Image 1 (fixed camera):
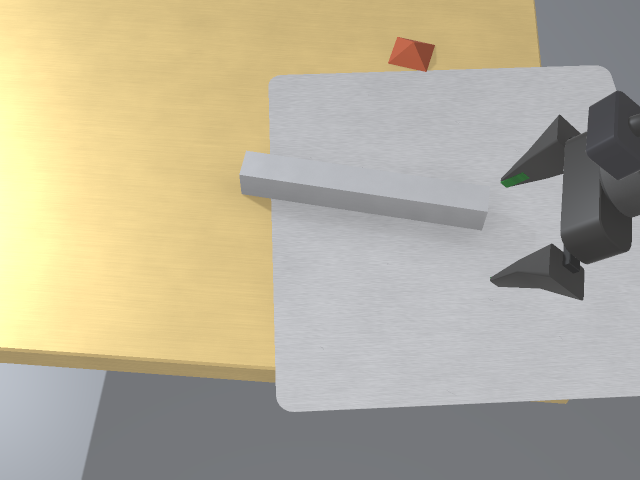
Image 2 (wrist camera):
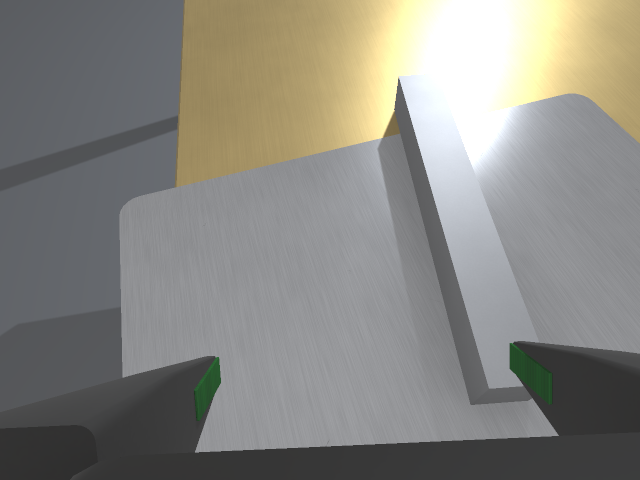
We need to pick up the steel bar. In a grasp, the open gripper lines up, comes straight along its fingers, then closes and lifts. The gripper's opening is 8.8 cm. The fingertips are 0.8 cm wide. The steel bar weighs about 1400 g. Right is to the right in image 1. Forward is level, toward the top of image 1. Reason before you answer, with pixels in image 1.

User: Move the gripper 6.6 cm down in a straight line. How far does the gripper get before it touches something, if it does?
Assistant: Path of the gripper's tip: [498, 230] to [483, 274]
Height above the table: 8.2 cm to 1.6 cm
Nothing is in the way.
Answer: All the way
